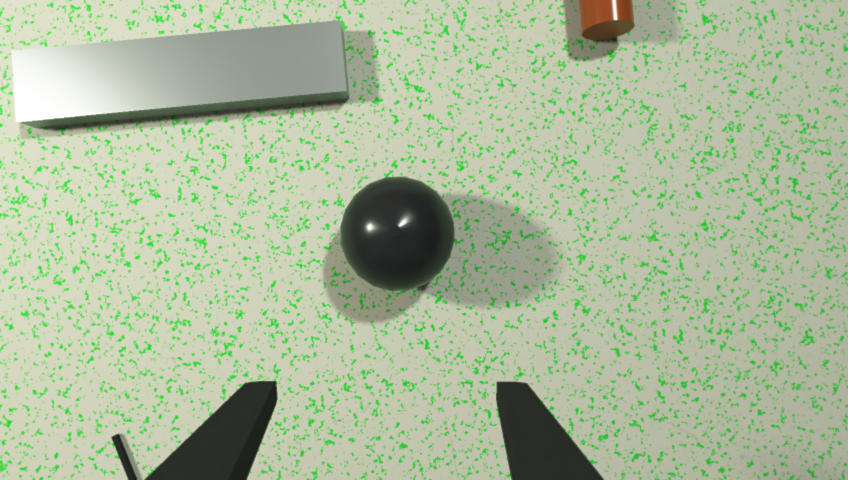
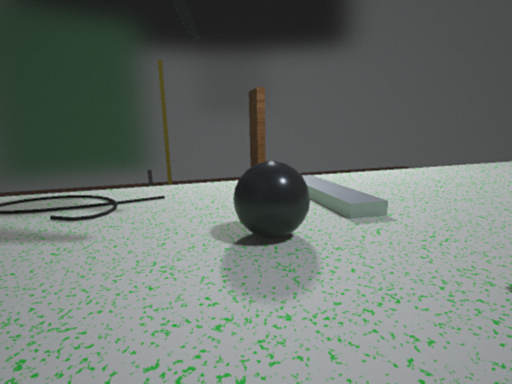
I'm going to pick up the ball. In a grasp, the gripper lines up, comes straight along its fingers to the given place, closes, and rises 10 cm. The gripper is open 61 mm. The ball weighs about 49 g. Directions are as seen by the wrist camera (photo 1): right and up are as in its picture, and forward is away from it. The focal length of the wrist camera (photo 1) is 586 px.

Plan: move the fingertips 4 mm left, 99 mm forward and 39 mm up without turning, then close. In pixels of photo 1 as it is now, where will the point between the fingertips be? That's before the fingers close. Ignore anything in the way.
(392, 245)

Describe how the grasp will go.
It slips out of the fingers as they lift.

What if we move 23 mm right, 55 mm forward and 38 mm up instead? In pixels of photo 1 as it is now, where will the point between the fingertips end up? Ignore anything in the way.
(457, 249)

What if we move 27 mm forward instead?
(392, 368)

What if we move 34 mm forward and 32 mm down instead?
(393, 458)

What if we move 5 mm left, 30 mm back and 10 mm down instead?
(354, 466)

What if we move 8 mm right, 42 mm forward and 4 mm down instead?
(417, 371)

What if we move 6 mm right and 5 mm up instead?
(409, 371)

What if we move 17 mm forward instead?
(390, 374)

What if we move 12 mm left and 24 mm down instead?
(342, 475)
